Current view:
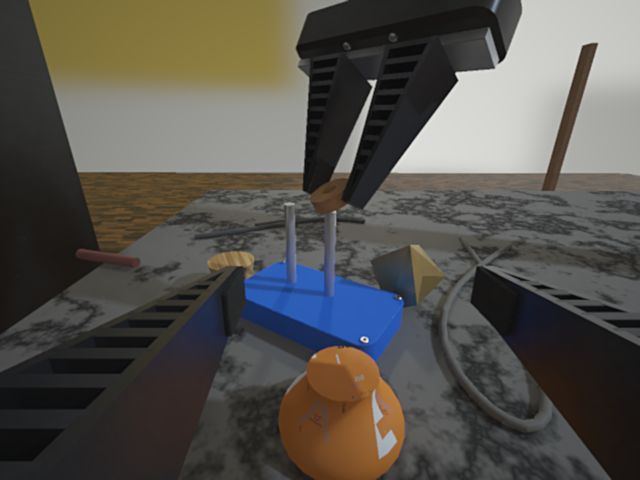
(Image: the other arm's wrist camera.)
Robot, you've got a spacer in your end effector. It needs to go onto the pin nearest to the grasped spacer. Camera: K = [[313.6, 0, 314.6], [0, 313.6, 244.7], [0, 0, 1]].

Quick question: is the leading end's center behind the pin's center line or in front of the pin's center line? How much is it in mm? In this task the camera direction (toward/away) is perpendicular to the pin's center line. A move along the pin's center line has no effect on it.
Hard to tell from this view: probably between 10.0 mm in front and 0.0 mm. A closer look or another angle would help.
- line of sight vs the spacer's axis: 67°
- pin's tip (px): [330, 211]
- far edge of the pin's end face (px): [330, 210]
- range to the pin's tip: 21.2 cm
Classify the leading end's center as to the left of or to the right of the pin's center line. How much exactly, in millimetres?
right, 2.8 mm
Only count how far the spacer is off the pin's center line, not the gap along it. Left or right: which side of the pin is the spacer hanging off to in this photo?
right
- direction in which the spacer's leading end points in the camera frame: [0.44, 0.77, 0.47]
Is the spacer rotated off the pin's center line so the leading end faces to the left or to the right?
right
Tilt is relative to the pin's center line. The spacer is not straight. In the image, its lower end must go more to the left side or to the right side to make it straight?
left
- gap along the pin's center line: 7.5 mm
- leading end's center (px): [334, 201]
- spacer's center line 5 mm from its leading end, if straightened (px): [335, 194]
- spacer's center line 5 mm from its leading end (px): [331, 195]
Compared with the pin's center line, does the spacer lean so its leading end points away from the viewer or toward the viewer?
away
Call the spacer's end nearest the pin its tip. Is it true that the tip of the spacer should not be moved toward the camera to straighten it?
No
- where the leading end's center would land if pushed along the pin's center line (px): [334, 212]
